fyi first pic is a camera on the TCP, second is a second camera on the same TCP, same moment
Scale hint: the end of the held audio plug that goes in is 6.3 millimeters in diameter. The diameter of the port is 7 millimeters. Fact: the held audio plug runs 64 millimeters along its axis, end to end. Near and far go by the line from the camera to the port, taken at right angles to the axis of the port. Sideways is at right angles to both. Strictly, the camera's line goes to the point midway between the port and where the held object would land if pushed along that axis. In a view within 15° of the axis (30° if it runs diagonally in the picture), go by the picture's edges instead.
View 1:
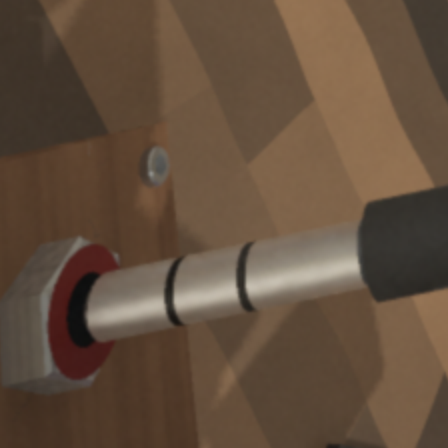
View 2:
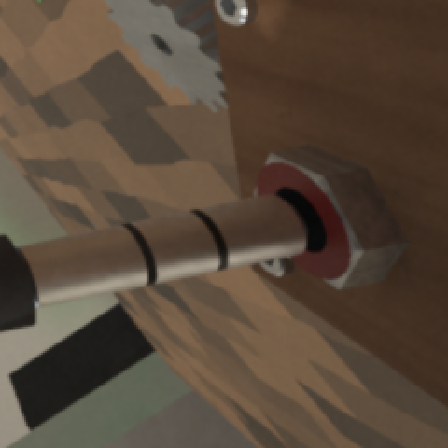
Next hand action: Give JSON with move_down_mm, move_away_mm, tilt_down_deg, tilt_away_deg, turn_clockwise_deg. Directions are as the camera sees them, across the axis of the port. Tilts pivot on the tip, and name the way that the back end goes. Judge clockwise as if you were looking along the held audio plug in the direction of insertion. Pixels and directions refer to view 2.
{"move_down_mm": -0.1, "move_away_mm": 0.1, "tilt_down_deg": 0, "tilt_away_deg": 0, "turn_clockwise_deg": 0}
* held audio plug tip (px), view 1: (97, 308)
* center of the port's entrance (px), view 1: (88, 309)
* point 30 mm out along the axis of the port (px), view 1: (364, 251)
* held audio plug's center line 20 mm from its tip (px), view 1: (282, 269)
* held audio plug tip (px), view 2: (290, 222)
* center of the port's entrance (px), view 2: (299, 219)
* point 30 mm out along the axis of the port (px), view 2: (26, 276)
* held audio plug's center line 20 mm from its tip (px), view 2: (107, 260)
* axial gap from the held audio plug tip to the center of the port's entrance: 0.11 cm
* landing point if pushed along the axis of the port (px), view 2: (300, 220)
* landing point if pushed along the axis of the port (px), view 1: (87, 310)
